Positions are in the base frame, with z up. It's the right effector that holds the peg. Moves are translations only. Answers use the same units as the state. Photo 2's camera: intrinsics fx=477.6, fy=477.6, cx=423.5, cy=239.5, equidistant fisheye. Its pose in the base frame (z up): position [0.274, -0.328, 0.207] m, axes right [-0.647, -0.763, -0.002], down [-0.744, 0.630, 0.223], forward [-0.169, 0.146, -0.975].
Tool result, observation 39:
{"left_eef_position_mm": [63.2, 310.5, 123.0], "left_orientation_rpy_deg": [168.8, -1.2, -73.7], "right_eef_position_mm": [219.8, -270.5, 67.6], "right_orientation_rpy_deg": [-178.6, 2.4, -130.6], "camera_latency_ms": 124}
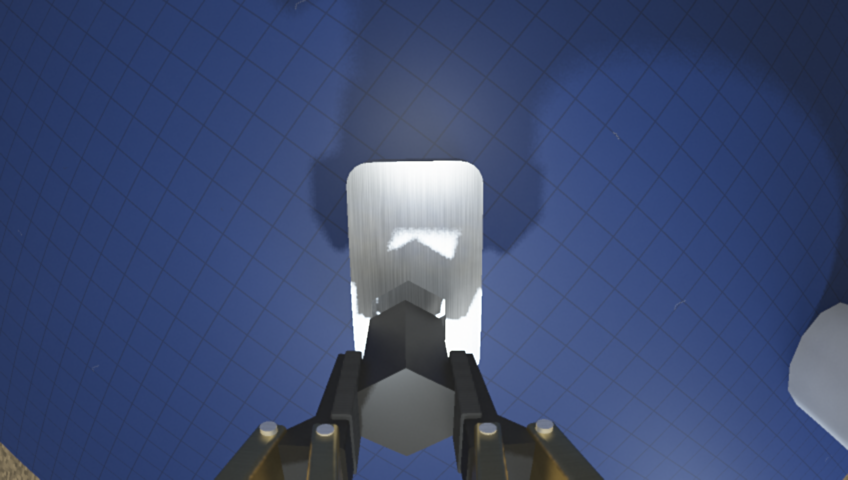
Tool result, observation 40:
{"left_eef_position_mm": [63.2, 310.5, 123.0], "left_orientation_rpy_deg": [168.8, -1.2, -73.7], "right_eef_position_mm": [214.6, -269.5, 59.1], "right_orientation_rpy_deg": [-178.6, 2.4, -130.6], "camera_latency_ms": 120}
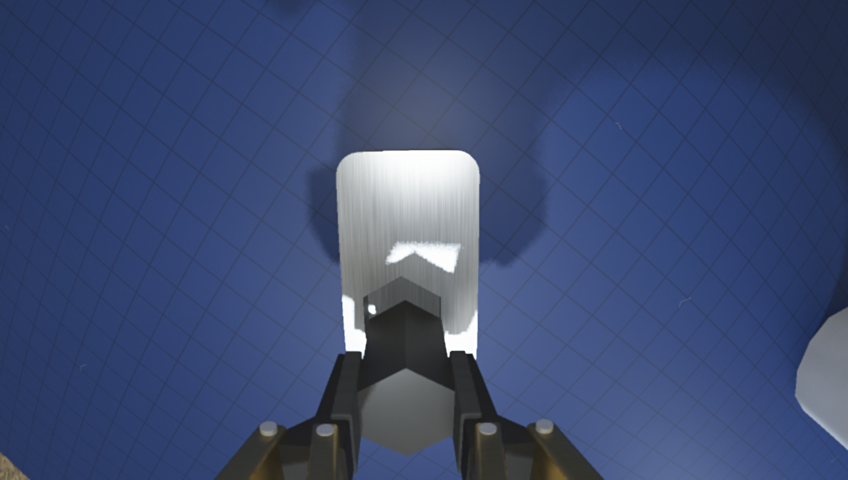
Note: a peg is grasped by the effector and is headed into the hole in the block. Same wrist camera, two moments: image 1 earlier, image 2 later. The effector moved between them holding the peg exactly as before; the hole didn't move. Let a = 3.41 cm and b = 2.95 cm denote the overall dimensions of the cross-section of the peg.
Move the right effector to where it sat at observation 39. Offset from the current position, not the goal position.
[5.2, -1.0, 8.5]
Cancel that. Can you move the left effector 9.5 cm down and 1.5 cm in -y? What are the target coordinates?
[63.2, 295.5, 28.0]
